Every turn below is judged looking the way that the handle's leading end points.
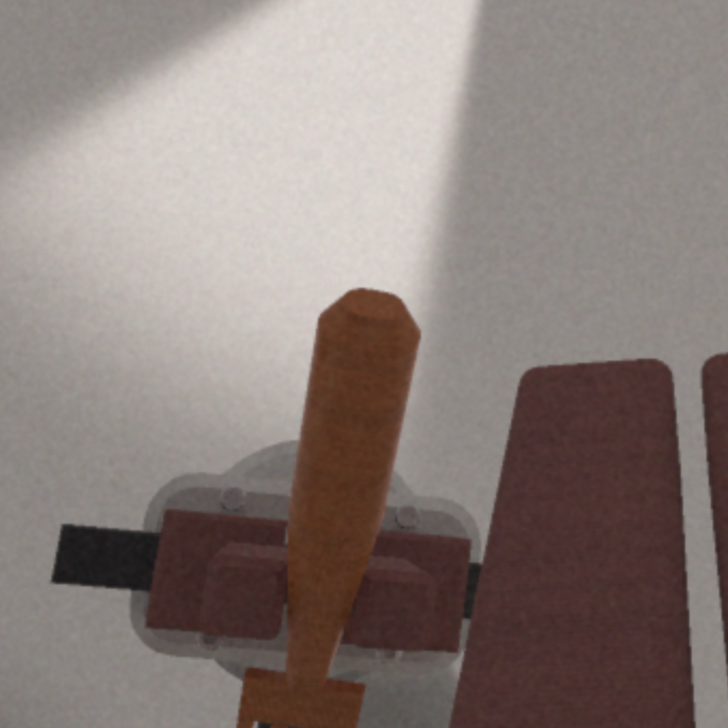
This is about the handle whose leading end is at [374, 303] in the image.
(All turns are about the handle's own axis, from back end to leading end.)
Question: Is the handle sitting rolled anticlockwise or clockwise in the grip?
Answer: Anticlockwise
